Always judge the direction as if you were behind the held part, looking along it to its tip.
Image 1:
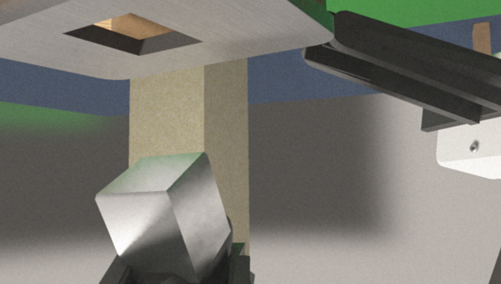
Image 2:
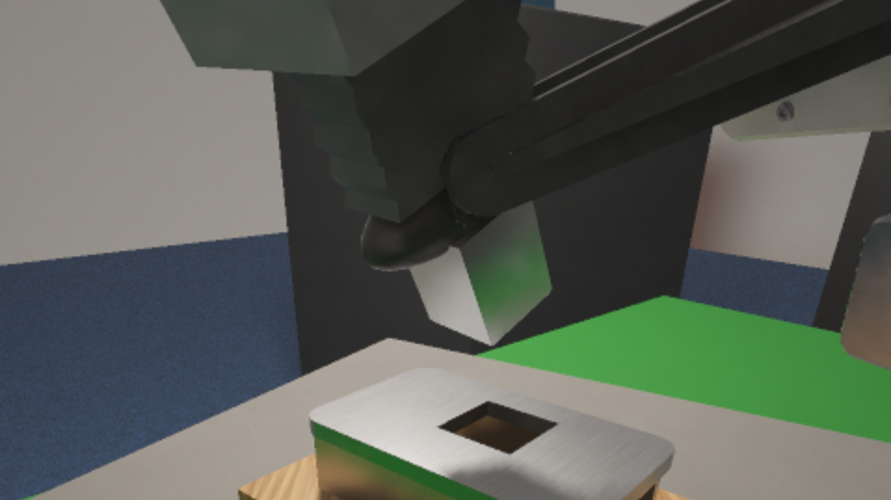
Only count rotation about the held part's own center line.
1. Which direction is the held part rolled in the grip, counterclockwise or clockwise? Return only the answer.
Counterclockwise
